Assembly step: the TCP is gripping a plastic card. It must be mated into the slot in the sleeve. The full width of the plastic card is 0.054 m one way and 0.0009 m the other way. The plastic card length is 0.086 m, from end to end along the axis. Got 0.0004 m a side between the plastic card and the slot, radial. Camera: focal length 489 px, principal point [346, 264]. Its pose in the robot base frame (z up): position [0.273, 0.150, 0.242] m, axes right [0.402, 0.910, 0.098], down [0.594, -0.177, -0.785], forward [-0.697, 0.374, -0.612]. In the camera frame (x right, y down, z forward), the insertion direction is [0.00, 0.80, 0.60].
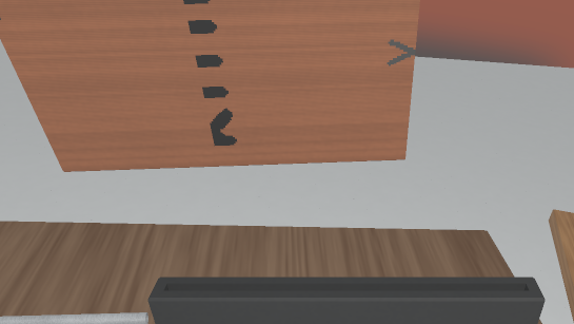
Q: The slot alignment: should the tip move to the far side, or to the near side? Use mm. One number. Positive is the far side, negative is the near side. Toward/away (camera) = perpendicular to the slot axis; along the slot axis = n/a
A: -17.2
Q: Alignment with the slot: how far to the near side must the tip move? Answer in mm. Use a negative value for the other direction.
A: +17.2
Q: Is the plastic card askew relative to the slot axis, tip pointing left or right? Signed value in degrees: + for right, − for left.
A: +1
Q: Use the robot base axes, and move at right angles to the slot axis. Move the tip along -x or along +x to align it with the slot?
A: +x
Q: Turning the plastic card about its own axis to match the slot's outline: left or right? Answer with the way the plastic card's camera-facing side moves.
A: left
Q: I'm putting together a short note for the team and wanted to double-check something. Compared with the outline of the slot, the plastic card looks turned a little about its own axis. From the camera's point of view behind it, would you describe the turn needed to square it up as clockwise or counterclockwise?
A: Clockwise
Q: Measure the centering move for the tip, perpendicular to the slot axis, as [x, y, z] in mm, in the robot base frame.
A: [20.7, 9.8, 2.0]
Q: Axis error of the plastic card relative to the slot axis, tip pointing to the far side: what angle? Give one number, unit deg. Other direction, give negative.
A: +7
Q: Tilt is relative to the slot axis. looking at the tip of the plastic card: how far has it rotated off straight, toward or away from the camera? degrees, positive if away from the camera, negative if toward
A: +7°
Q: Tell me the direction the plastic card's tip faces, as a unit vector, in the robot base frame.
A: [-0.06, 0.14, -0.99]
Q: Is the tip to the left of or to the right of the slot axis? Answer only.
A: left
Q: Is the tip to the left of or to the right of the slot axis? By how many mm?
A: left, 15.3 mm
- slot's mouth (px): [346, 287]
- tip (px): [237, 164]
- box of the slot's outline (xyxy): [167, 283, 525, 290]
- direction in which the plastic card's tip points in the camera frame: [0.00, 0.72, 0.69]
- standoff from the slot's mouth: 12.9 mm
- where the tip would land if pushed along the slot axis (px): [247, 232]
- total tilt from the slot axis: 7 degrees
